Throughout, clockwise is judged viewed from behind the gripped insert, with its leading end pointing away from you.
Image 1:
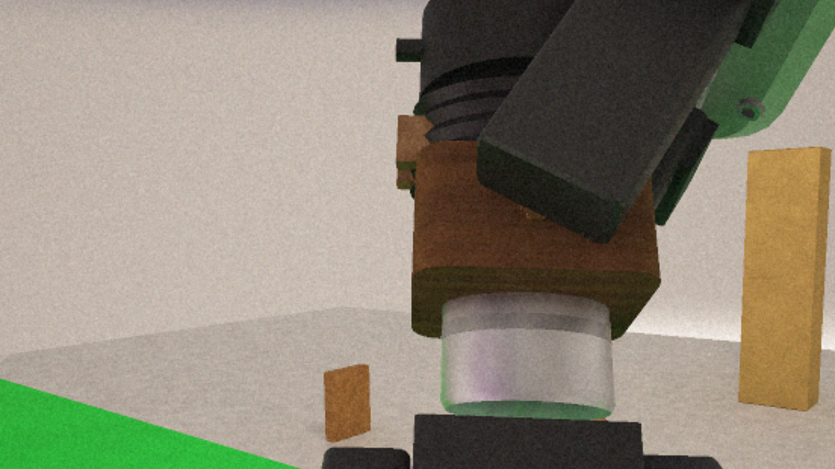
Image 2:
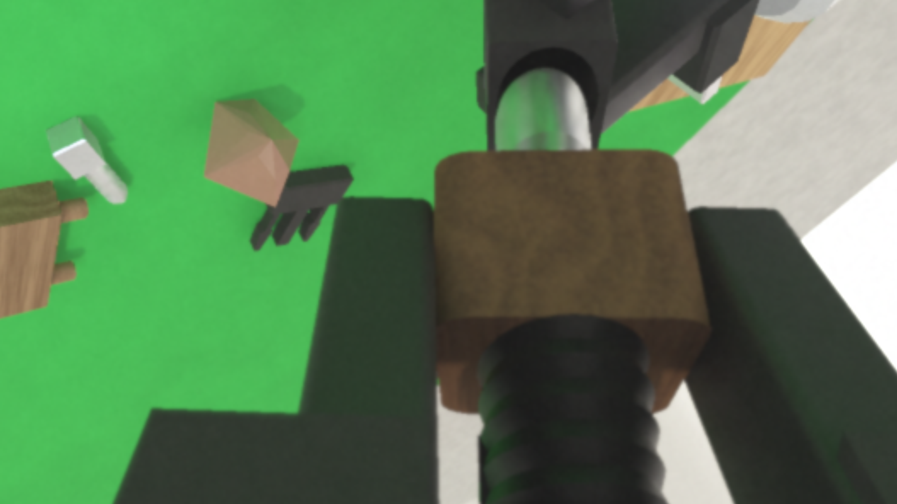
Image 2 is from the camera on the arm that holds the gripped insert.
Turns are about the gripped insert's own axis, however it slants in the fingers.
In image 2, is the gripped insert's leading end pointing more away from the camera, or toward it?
away

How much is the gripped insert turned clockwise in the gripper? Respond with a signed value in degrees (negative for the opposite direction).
-4.1

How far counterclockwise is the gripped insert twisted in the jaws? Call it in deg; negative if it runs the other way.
4.1
